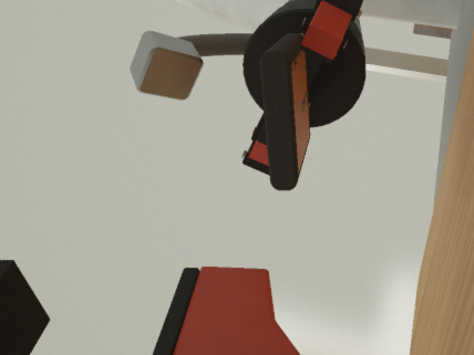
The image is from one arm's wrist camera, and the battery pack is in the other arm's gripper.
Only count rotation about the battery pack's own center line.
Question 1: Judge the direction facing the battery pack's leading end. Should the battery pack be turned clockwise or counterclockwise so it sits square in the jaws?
clockwise
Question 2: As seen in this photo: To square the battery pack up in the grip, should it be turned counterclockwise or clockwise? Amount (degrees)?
28.3° clockwise
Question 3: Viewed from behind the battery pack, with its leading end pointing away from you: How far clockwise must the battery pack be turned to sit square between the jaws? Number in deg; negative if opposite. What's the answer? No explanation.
-28.3
